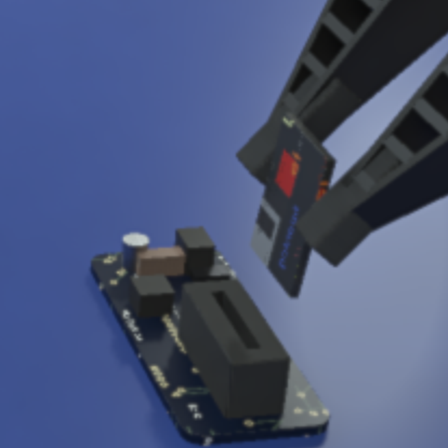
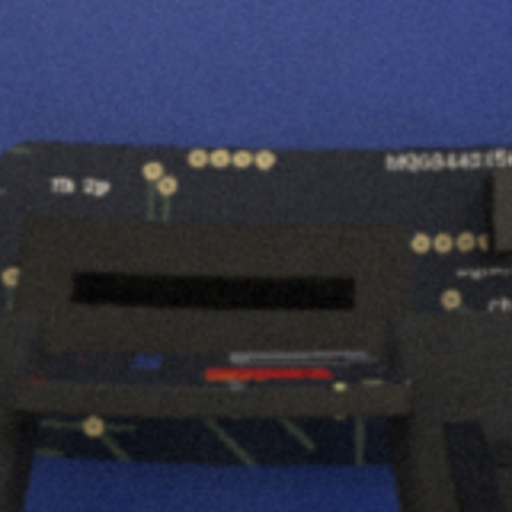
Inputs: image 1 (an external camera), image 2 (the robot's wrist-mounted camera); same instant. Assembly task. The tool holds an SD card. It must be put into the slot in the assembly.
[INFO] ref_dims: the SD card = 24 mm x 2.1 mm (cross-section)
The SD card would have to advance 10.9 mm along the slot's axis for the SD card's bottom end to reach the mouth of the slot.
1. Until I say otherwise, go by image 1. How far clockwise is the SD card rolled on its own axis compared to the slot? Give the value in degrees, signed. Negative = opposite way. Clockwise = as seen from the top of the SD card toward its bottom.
-1
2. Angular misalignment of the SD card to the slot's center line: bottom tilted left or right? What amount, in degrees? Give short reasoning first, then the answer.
Bottom at (273,271)
30 mm back along its center line: (307,144)
If it were straight, that would be at (289,145)
The difference has a component of 18.3 px right
At about 4.92 px/mm, that's 18.3 / 4.92 = 3.7 mm
Its top leans asin(3.7 / 30) = 7° that way, so its bottom points left
Final answer: 7° left
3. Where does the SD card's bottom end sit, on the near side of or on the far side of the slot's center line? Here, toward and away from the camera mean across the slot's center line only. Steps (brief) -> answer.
Bottom at (273,271), slot at (235,319)
Gap along the axis ≈ 10.9 mm
Pushed straight in, it lands at (267,315)
Its miss has a component of 7.4 px to the far side
Scale that way ≈ 2.26 px/mm
Offset = 7.4 / 2.26 = 3.3 mm
Final answer: Far side
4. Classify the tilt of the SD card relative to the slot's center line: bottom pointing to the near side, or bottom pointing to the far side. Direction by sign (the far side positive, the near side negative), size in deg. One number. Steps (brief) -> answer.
If it were straight, the SD card would be seen about 62° from end-on
It's seen about 66° from end-on
Its top leans 66 - 62 = 4° to the far side, so its bottom points to the near side
Final answer: -4
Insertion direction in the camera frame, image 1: [-0.01, 0.85, 0.52]
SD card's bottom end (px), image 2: (214,365)
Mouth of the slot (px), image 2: (212,292)
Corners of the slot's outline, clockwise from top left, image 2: (72,270), (354,276), (354,310), (70,303)
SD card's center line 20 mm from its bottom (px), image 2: (213,386)
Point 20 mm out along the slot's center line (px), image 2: (209,264)
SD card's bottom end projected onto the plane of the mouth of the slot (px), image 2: (215,373)
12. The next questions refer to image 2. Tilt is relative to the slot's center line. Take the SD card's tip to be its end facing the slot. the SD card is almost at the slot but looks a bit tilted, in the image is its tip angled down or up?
its tip is angled up.
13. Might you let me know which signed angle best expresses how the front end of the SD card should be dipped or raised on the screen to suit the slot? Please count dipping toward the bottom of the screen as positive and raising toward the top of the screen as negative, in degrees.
+8°
